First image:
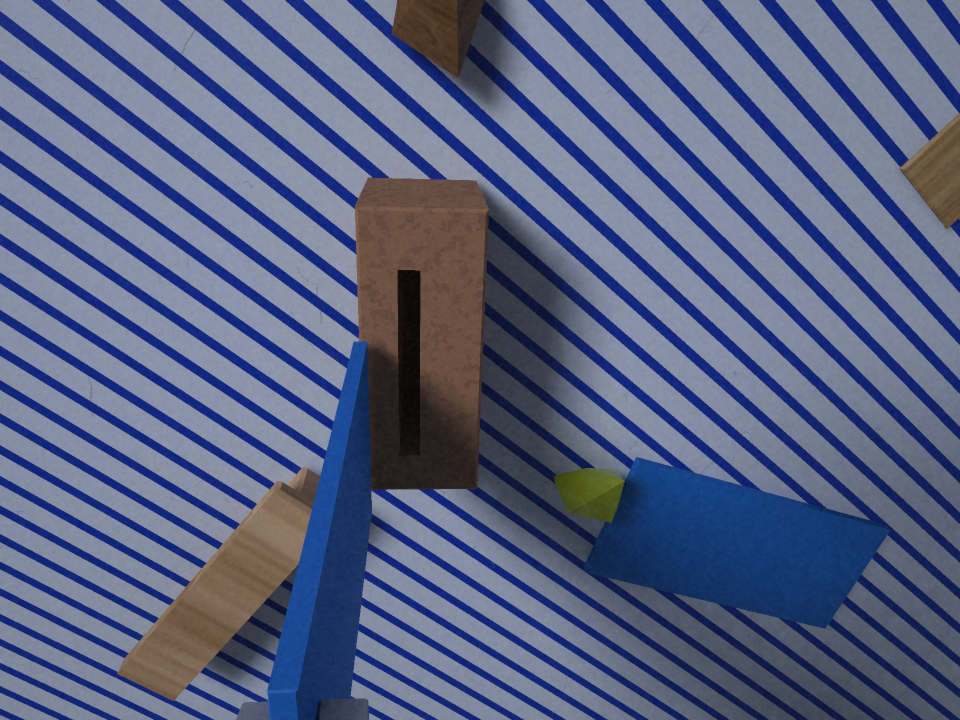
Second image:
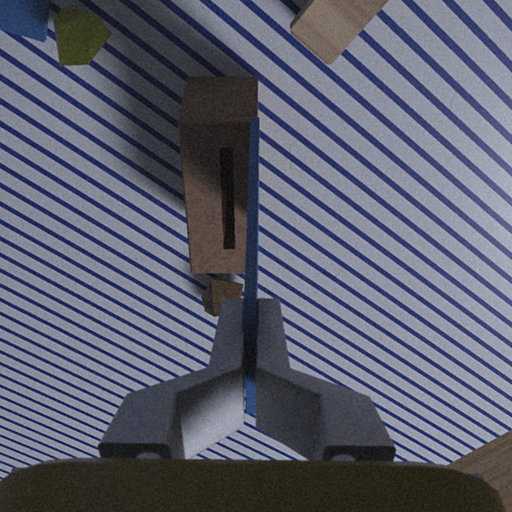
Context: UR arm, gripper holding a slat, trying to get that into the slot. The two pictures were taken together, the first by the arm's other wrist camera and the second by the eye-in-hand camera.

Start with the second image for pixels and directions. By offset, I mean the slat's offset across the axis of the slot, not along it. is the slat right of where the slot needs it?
yes
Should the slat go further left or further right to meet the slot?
left
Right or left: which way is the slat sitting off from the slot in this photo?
right
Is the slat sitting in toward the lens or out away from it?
in
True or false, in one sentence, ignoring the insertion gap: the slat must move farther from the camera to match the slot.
True, it must move farther from the camera.
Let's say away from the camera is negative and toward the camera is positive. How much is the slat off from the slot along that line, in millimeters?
+14.0 mm
